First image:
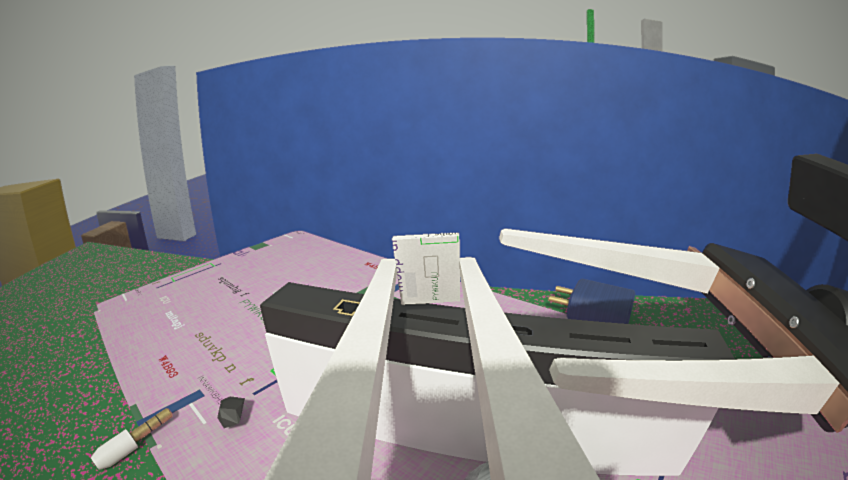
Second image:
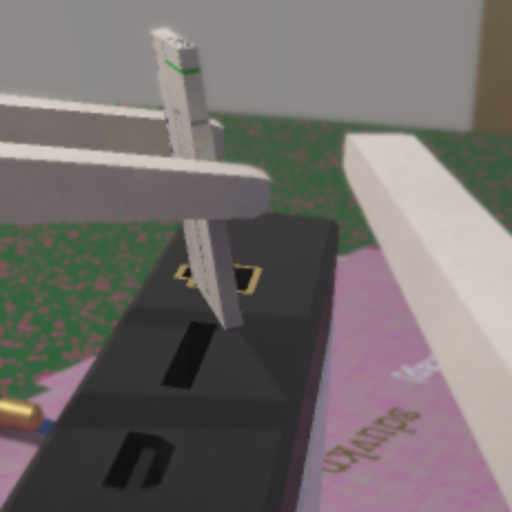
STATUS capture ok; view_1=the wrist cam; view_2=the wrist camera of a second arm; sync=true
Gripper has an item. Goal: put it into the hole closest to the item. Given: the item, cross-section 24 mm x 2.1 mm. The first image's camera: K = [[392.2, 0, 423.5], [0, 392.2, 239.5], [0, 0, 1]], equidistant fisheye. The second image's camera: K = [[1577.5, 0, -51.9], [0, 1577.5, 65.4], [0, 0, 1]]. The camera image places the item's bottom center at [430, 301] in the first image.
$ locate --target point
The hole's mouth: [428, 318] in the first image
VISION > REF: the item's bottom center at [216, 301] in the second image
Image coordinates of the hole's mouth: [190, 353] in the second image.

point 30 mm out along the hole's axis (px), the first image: [427, 251]
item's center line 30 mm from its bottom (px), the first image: [426, 240]
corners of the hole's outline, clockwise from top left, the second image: [191, 321], [217, 324], [190, 389], [160, 385]
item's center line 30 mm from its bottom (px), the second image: [175, 53]
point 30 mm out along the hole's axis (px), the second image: [207, 106]
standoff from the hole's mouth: 6.8 mm
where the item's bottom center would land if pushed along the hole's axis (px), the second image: [212, 356]
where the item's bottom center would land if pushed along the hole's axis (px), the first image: [430, 315]

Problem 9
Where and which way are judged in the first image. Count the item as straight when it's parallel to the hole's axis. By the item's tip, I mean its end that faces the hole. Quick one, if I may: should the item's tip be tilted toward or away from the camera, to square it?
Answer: Toward

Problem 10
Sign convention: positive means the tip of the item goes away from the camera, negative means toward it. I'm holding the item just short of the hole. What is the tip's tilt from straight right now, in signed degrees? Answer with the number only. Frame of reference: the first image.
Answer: 13

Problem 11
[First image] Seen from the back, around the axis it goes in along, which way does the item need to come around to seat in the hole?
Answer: Clockwise

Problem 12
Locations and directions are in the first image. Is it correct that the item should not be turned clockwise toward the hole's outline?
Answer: No

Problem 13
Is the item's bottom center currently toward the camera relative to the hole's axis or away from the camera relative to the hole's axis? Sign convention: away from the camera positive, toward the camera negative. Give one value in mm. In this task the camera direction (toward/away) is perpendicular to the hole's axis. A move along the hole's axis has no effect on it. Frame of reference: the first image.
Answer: 2.4

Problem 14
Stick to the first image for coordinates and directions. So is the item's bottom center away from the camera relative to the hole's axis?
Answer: yes

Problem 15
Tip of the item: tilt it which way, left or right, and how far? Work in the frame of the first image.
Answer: 3° to the left

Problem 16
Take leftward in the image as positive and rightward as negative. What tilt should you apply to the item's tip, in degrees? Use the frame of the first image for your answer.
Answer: 3°
